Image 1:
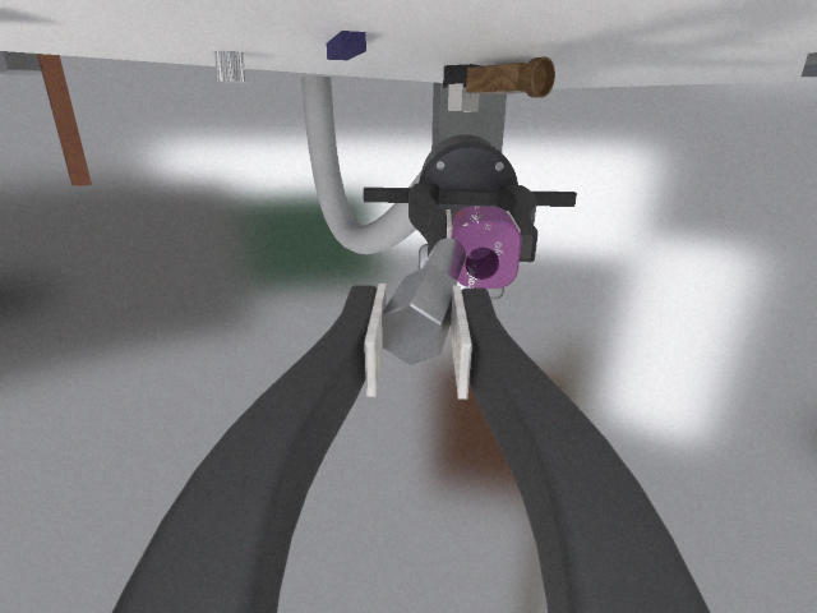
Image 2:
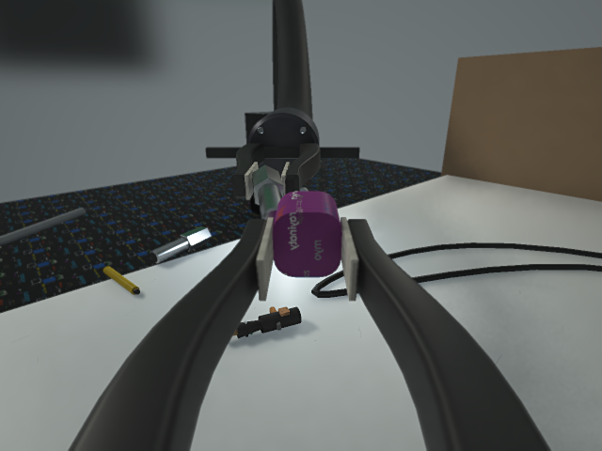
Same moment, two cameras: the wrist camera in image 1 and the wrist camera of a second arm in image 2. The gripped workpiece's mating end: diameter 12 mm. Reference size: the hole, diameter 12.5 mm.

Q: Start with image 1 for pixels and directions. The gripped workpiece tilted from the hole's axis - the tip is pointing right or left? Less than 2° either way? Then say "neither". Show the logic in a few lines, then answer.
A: Tip at (449, 253)
50 mm back along its center line: (419, 316)
If it were straight, that would be at (453, 313)
The difference has a component of 35.0 px left
At about 3.8 px/mm, that's 35.0 / 3.8 = 9.2 mm
Its back end leans asin(9.2 / 50) = 11° that way, so its tip points right
So: Right
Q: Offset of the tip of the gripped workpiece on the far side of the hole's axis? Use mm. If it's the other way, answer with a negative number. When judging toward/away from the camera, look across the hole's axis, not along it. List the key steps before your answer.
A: Tip at (449, 253), hole at (482, 263)
Gap along the axis ≈ 3.7 mm
Pushed straight in, it lands at (449, 250)
Its miss has a component of 19.1 px toward the camera
Scale that way ≈ 2.59 px/mm
Offset = 19.1 / 2.59 = 7.4 mm
So: -7.4
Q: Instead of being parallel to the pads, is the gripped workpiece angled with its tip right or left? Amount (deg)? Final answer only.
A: Right, 12°
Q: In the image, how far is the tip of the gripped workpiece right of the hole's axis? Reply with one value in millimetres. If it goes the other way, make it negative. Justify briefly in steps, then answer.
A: Tip at (449, 253), hole at (482, 263)
Gap along the axis ≈ 3.7 mm
Pushed straight in, it lands at (449, 250)
Its miss has a component of 30.2 px left
Scale that way ≈ 2.75 px/mm
Offset = 30.2 / 2.75 = 11.0 mm
So: -11.0
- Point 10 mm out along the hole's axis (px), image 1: (484, 273)
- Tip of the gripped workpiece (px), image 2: (275, 220)
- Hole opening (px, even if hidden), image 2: (303, 213)
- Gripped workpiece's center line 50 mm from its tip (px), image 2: (266, 184)
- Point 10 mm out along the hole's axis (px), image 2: (304, 205)
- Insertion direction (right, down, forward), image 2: [-0.02, 0.39, -0.92]
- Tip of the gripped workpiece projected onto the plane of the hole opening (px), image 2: (275, 224)
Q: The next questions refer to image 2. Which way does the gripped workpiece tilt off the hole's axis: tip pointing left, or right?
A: Right
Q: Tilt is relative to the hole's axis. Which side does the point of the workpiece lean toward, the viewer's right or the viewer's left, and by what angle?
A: The viewer's right, 11°
